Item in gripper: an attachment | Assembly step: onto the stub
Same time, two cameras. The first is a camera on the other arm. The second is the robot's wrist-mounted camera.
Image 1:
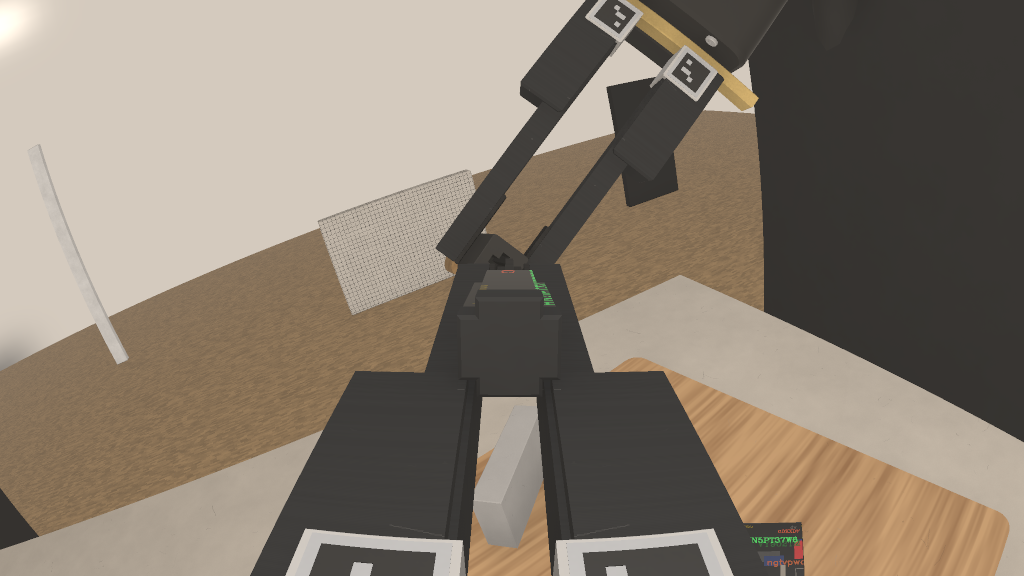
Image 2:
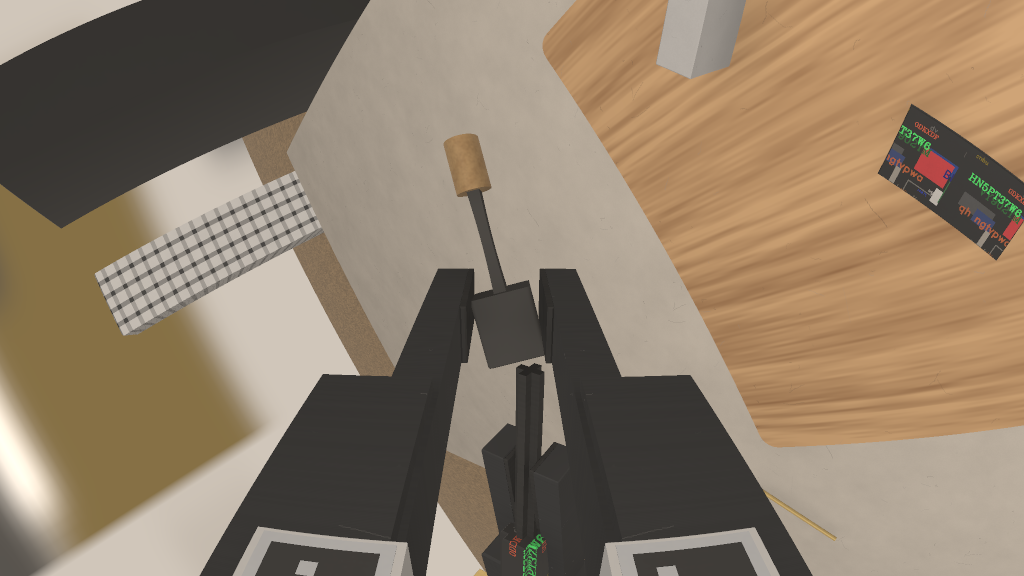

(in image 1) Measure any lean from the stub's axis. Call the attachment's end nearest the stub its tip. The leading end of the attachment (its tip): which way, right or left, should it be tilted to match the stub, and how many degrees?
Left, 19°

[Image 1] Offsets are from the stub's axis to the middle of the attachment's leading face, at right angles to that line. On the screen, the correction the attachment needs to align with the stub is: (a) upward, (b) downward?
(b) downward

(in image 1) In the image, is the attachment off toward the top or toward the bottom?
Top

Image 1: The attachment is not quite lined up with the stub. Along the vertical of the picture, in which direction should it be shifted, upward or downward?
Downward

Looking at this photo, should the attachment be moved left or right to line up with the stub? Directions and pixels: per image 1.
It should be moved right.

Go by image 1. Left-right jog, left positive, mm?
-3.4 mm

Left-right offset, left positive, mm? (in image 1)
3.4 mm
